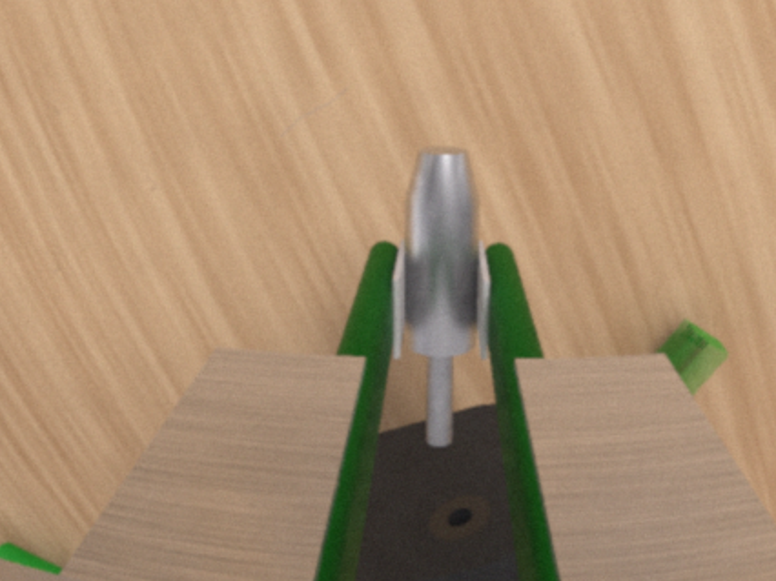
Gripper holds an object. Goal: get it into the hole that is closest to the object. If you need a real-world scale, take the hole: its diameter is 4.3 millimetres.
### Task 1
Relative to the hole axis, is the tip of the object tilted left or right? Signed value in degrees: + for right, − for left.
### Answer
-21
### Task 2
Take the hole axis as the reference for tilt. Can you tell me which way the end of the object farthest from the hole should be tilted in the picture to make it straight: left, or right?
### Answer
Left
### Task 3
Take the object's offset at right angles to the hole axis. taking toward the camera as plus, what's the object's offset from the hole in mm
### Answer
-4 mm
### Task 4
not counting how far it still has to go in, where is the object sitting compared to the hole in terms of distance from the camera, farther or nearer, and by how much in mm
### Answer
farther, 4 mm
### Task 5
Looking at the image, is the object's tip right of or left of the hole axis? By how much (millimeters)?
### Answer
2 mm right
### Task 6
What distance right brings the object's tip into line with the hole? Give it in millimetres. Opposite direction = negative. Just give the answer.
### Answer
-2
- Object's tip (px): (439, 442)
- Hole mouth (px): (459, 517)
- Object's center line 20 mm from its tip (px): (440, 329)
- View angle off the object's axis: 57°
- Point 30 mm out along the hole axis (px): (389, 374)
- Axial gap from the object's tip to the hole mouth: 13 mm
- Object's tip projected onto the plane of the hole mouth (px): (466, 498)
